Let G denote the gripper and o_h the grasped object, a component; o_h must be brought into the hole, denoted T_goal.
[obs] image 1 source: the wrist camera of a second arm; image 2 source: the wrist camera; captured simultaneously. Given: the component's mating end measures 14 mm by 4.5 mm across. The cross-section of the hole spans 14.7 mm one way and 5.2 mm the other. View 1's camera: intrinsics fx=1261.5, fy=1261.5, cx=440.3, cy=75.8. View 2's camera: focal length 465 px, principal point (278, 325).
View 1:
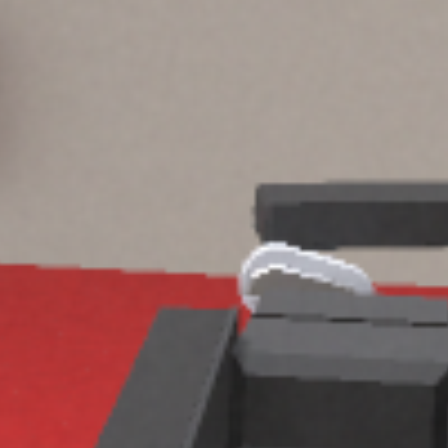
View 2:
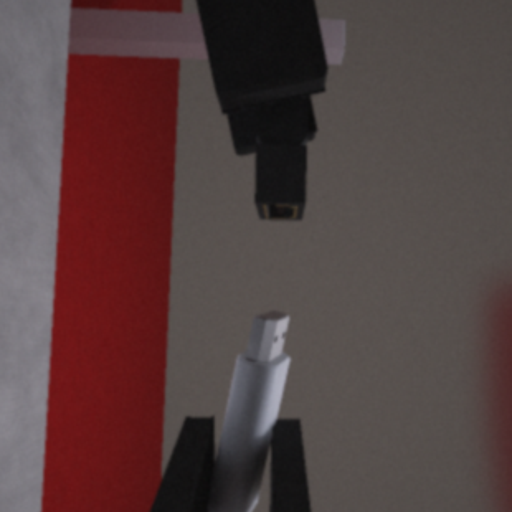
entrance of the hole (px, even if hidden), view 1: (355, 337)
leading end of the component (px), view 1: (309, 295)
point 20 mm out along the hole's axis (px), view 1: (365, 291)
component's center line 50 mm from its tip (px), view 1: (301, 279)
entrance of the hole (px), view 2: (280, 212)
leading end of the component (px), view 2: (274, 315)
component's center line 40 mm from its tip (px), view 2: (236, 485)
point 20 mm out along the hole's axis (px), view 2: (278, 314)
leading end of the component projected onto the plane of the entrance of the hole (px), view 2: (276, 218)
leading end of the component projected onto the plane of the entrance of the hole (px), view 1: (289, 342)
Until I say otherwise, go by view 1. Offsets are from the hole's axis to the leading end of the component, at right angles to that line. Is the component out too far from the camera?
Yes
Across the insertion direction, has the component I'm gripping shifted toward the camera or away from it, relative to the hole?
It has shifted away from the camera.
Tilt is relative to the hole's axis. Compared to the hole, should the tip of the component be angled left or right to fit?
Left.
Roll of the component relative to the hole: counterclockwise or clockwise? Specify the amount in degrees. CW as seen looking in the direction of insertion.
counterclockwise, 14°
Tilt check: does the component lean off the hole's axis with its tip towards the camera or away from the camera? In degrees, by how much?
towards, 12°
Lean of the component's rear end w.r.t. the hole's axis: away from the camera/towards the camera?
away
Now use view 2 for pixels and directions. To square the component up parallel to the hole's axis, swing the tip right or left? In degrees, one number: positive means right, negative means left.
-11
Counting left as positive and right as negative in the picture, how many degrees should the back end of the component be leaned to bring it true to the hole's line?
-11°
